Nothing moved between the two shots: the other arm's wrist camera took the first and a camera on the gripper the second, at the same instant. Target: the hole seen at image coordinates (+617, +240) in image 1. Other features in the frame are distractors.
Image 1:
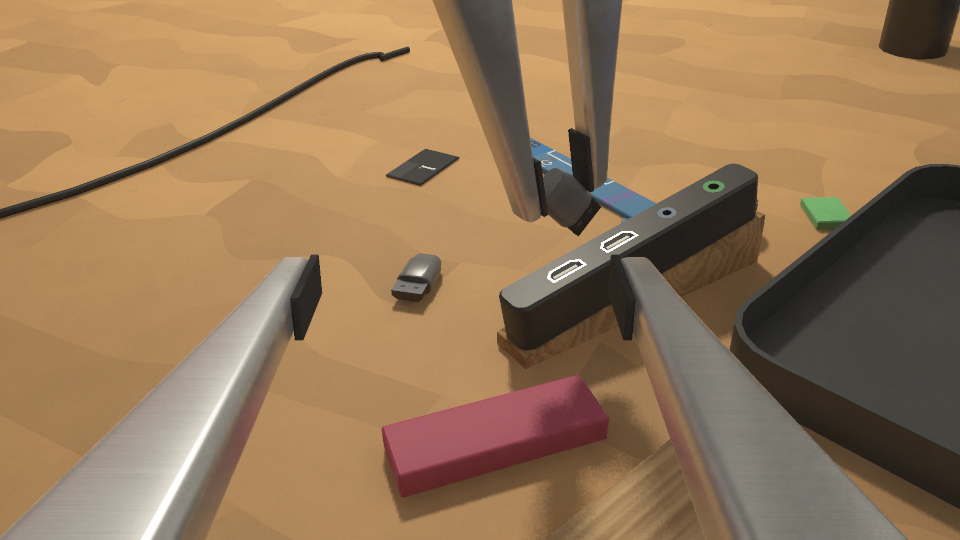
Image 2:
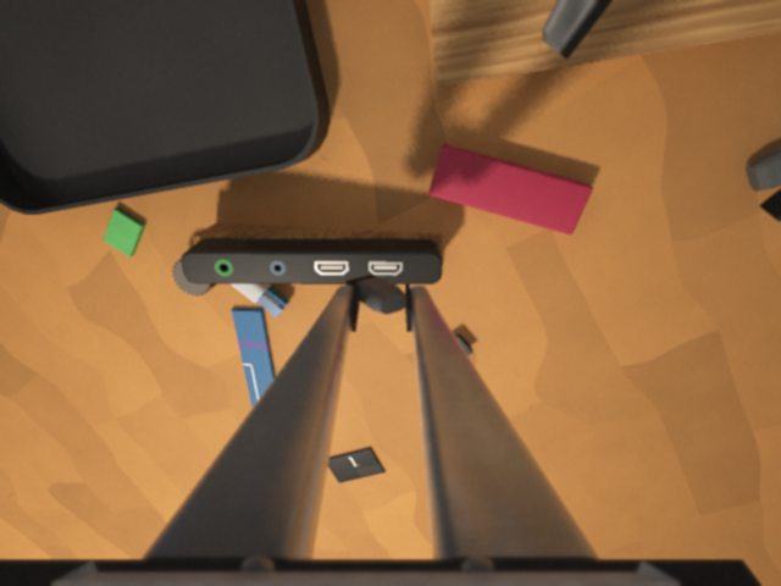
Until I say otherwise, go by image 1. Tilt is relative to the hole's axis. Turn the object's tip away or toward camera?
toward
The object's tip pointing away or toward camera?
away
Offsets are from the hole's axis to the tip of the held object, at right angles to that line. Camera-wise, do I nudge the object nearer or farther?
farther
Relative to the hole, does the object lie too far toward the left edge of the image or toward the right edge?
It lies too far toward the left edge.
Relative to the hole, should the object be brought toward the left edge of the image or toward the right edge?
It should be brought toward the right edge.
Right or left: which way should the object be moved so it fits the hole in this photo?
right
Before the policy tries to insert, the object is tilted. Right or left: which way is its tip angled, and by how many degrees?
Right, 25 degrees
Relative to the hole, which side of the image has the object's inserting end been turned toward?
Right
